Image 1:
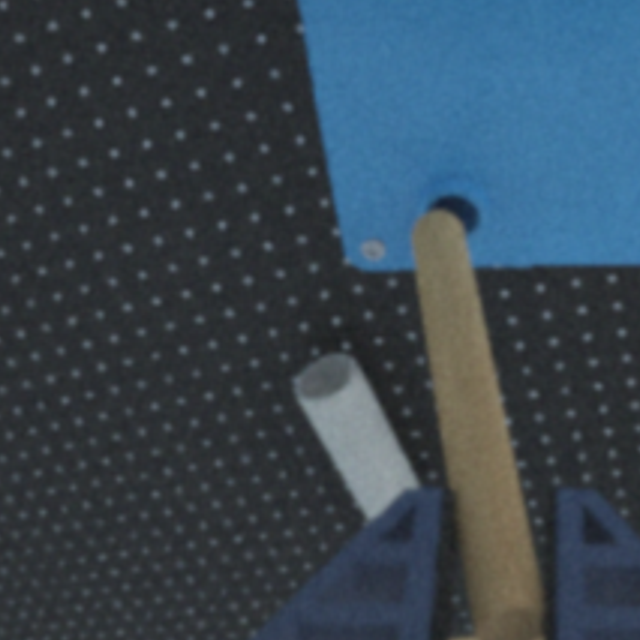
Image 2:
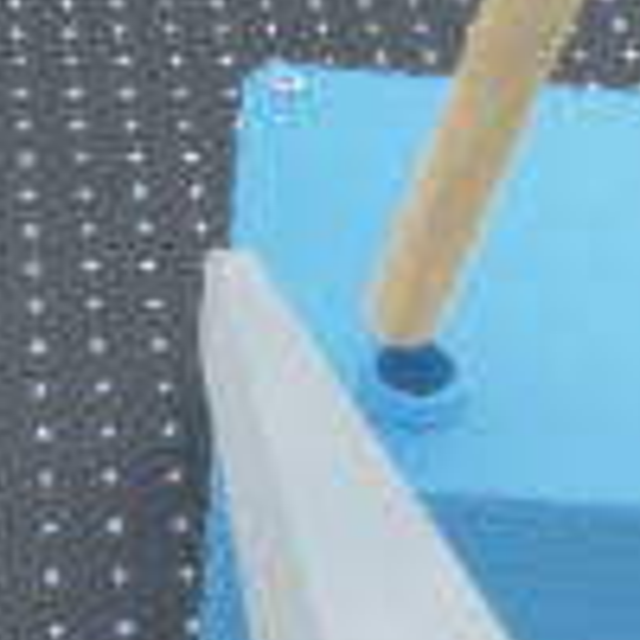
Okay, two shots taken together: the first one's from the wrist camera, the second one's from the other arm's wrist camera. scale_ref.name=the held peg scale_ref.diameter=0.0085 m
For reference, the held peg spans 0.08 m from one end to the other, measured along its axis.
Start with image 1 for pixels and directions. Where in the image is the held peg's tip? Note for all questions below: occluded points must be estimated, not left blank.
(435, 222)
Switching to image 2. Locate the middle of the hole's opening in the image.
(415, 365)
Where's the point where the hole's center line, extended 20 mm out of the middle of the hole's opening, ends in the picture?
(437, 221)
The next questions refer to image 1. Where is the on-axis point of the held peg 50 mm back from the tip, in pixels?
(475, 438)
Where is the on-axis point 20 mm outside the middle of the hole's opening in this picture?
(442, 292)
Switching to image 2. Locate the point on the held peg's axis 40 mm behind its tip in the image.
(516, 40)
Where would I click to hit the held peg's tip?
(395, 333)
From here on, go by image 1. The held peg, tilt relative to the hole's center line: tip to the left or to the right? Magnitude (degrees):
Left, 11 degrees
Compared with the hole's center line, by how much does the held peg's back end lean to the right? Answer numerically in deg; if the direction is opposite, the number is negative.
11
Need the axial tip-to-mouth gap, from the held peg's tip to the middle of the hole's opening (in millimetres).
3.0 mm
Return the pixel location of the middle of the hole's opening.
(452, 218)
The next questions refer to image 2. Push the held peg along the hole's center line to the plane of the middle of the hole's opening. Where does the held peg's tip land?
(392, 354)
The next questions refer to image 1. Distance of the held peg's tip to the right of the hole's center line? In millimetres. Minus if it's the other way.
-2.7
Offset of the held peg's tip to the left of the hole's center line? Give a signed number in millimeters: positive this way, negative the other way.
2.7
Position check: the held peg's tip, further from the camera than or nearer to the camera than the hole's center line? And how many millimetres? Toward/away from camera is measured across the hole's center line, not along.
Nearer, 0.9 mm
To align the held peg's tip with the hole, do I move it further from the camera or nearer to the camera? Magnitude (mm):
Further, 0.9 mm
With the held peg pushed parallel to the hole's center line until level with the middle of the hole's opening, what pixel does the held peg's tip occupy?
(436, 212)
